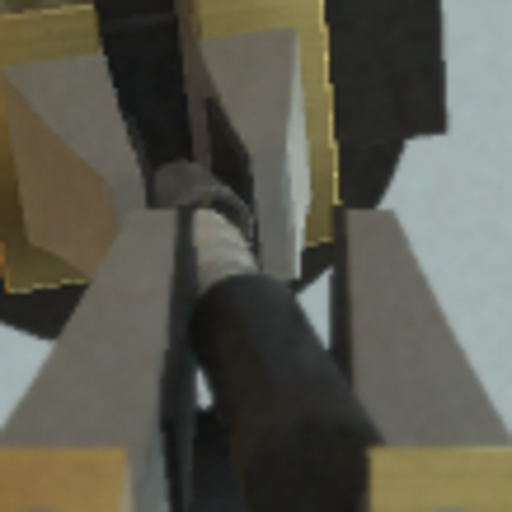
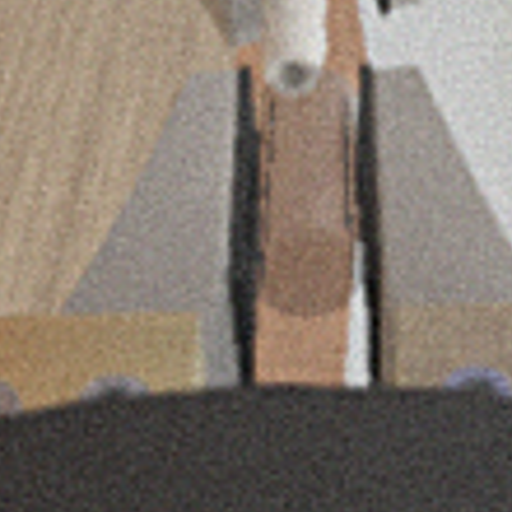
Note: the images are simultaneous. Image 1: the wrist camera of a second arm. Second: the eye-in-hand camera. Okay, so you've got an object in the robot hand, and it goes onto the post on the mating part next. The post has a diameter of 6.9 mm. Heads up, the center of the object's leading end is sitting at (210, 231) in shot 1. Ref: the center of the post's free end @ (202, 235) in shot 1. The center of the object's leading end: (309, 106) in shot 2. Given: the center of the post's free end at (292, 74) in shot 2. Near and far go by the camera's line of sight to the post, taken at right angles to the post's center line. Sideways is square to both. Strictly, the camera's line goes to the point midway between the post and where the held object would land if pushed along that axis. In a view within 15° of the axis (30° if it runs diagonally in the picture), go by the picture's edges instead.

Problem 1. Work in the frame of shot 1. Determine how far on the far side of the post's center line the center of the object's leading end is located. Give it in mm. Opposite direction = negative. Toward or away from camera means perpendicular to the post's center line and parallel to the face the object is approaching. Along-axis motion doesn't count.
2.9

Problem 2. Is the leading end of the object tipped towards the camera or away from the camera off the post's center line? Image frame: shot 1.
towards

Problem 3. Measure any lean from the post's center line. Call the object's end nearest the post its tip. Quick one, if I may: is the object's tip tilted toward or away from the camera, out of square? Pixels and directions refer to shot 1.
Toward
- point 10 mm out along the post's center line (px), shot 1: (188, 205)
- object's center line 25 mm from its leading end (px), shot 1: (181, 199)
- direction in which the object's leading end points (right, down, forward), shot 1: [0.20, 0.16, -0.97]
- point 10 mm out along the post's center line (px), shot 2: (291, 142)
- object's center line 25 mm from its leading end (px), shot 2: (306, 270)
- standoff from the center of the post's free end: 7.8 mm
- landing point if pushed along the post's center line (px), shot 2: (309, 54)
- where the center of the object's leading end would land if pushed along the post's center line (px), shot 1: (222, 255)

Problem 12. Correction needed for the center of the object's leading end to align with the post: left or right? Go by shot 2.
left

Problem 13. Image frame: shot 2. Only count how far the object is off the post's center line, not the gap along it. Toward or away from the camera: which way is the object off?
Toward the camera

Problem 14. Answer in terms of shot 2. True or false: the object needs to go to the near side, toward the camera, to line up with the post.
False
